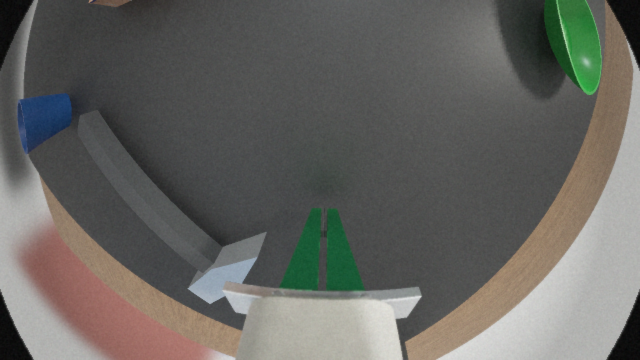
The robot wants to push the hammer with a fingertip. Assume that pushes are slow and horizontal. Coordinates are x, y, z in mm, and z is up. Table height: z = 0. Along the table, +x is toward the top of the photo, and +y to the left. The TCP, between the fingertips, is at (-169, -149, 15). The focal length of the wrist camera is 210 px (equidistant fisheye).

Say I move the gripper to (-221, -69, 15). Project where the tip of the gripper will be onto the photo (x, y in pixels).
(235, 255)

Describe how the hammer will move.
It slides along with almost no turn.
